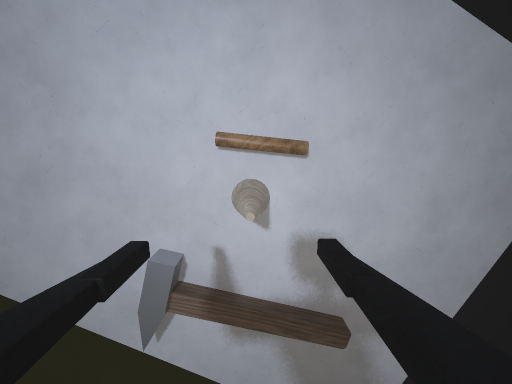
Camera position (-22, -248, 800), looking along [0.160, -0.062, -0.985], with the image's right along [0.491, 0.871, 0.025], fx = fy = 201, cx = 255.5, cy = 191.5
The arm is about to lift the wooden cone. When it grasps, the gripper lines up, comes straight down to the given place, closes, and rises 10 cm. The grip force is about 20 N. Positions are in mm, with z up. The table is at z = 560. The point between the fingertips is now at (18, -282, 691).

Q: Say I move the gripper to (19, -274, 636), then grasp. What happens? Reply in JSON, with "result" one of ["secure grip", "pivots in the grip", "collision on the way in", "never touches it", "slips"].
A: {"result": "secure grip"}

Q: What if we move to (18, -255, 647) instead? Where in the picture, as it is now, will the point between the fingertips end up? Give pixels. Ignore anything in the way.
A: (268, 207)

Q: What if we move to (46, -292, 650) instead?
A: (245, 259)

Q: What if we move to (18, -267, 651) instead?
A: (254, 216)

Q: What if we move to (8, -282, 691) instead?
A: (224, 234)

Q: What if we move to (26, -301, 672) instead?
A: (217, 258)

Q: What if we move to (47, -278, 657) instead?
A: (261, 257)

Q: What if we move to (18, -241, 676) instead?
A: (291, 207)

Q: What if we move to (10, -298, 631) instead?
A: (219, 218)
